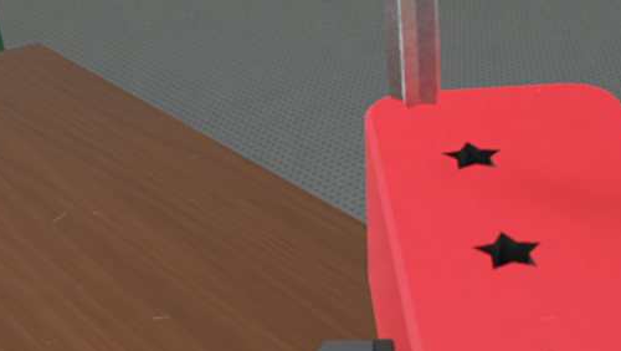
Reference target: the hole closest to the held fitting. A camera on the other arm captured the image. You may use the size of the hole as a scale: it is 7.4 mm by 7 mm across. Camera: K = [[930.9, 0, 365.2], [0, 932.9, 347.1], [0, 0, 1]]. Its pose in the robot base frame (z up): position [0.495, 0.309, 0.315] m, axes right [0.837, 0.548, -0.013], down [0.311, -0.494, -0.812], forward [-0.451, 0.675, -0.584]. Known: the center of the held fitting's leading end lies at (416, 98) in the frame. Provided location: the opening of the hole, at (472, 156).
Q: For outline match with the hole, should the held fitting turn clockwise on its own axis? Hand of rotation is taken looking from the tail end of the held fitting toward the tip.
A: Yes
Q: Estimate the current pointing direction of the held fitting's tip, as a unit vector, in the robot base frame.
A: [0.03, 0.08, -1.00]
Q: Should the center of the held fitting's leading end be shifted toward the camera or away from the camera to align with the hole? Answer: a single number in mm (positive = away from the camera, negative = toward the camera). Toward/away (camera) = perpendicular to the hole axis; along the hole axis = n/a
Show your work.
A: Tip at (416, 98), hole at (472, 156)
Gap along the axis ≈ 7.6 mm
Pushed straight in, it lands at (416, 159)
Its miss has a component of 4.7 px toward the camera
Scale that way ≈ 4.04 px/mm
Offset = 4.7 / 4.04 = 1.2 mm
Final answer: 1.2
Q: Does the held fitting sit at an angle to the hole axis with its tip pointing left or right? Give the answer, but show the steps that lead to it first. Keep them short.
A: Tip at (416, 98)
10 mm back along its center line: (412, 9)
If it were straight, that would be at (418, 9)
The difference has a component of 5.2 px left
At about 9.47 px/mm, that's 5.2 / 9.47 = 0.5 mm
Its tail end leans asin(0.5 / 10) = 3° that way, so its tip points right
Final answer: Right
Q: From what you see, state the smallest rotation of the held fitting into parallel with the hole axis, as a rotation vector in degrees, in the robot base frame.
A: [-1, 3, 0]
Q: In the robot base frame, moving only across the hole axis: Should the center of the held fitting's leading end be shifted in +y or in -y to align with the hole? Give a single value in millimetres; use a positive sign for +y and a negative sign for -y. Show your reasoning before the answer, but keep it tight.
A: Move right ≈ 6.6 mm, along [0.88, 0.48, 0.00]
Move away from the camera ≈ 1.2 mm, along [-0.48, 0.88, 0.06]
y: 6.6 × 0.48 + 1.2 × 0.88 = 4.2 mm
Final answer: 4.2
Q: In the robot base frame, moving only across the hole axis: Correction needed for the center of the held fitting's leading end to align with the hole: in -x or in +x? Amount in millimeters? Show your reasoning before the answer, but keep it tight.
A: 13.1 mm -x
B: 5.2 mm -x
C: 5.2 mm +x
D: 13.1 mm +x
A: Move right ≈ 6.6 mm, along [0.88, 0.48, 0.00]
Move away from the camera ≈ 1.2 mm, along [-0.48, 0.88, 0.06]
x: 6.6 × 0.88 + 1.2 × -0.48 = 5.2 mm
Final answer: C
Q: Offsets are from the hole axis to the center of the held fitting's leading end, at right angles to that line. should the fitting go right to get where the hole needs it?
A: yes
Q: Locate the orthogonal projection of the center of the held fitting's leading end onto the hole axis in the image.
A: (476, 95)
